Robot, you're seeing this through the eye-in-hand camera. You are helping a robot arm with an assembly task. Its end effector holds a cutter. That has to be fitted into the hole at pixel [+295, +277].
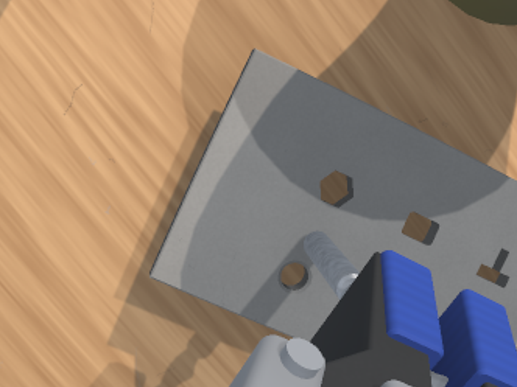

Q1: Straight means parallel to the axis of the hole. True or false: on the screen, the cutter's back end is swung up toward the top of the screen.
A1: False
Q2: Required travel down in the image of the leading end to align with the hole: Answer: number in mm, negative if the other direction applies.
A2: 8.2
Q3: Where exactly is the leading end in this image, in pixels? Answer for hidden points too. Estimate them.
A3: (316, 243)
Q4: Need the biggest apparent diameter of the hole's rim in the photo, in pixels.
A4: 28 px
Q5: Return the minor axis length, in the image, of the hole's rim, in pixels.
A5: 27 px
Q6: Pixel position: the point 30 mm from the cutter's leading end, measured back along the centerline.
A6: (345, 280)
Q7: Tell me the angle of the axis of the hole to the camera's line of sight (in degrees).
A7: 16°
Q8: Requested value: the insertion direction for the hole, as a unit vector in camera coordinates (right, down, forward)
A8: [-0.20, -0.18, 0.96]
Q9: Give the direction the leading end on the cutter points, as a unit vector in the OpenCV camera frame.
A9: [-0.20, -0.25, 0.95]
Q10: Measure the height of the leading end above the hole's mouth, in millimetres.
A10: 1.8 mm
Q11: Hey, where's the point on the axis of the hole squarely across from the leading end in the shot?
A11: (296, 278)
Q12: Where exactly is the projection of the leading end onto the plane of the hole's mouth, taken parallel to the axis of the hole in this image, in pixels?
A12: (314, 242)
